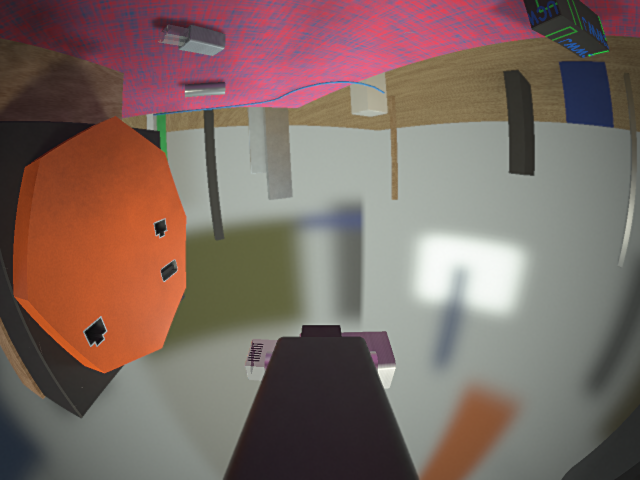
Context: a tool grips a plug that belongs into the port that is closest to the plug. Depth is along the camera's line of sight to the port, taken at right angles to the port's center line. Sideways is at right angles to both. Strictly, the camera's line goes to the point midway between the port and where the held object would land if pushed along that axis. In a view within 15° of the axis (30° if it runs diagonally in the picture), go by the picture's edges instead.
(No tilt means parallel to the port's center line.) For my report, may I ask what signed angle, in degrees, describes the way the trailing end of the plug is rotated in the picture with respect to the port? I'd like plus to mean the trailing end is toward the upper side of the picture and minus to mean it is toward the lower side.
-2°
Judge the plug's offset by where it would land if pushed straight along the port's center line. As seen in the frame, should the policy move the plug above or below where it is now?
Above
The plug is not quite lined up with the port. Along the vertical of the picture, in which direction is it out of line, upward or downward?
Downward
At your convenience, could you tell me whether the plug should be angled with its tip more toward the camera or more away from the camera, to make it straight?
Away
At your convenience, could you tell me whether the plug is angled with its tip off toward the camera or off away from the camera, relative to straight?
Toward
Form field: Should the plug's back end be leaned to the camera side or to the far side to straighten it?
The back end should be leaned 2° to the camera side.
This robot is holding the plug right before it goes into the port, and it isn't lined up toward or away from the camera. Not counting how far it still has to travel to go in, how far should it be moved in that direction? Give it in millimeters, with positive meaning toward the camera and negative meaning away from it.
-2.5 mm
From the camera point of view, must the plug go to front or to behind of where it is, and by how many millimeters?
To behind, 2.5 mm
